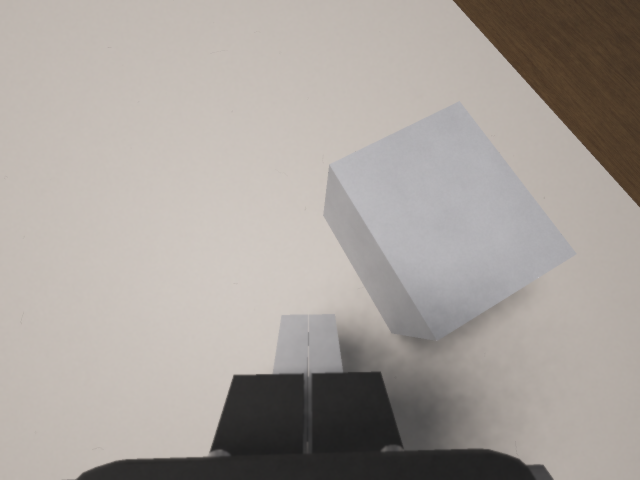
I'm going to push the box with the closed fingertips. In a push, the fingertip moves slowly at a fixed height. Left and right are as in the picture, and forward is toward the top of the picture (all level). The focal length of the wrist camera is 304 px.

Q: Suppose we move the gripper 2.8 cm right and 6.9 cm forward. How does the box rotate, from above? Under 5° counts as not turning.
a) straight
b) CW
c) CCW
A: b

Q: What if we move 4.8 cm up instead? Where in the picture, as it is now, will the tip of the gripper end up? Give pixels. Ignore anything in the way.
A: [307, 325]

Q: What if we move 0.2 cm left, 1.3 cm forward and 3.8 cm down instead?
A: [304, 298]

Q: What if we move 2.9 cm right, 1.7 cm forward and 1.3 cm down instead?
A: [369, 287]

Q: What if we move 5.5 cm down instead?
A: [309, 322]

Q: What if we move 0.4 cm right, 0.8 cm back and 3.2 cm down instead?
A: [316, 339]

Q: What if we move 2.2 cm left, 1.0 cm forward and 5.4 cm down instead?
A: [272, 304]
